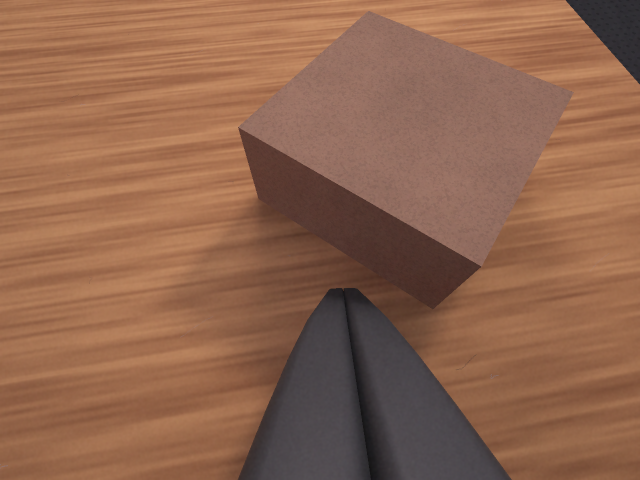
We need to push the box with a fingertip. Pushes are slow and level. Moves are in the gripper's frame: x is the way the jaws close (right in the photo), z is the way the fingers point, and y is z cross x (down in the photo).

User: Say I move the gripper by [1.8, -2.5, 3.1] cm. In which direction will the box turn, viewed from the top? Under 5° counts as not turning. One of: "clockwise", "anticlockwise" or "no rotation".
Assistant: no rotation
